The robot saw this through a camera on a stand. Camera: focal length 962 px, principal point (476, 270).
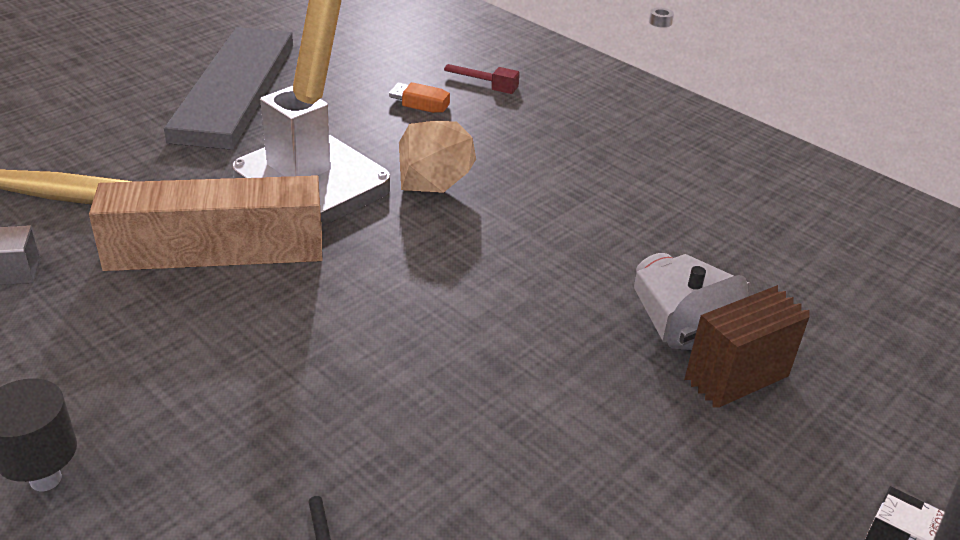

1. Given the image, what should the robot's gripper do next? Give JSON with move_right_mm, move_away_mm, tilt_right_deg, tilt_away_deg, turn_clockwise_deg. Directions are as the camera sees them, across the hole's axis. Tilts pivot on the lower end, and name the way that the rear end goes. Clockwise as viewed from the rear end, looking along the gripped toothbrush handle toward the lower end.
{"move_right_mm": -6.0, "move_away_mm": 12.1, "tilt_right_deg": -14, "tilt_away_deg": -13, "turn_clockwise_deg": 9}
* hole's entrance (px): (293, 100)
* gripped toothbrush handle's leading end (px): (305, 100)
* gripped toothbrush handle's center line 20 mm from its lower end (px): (313, 61)
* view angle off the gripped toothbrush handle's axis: 76°
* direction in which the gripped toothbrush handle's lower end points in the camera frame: [-0.25, 0.90, 0.37]
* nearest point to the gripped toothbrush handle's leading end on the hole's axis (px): (293, 89)
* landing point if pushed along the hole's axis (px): (306, 111)
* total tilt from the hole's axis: 19°
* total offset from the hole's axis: 13.5 mm
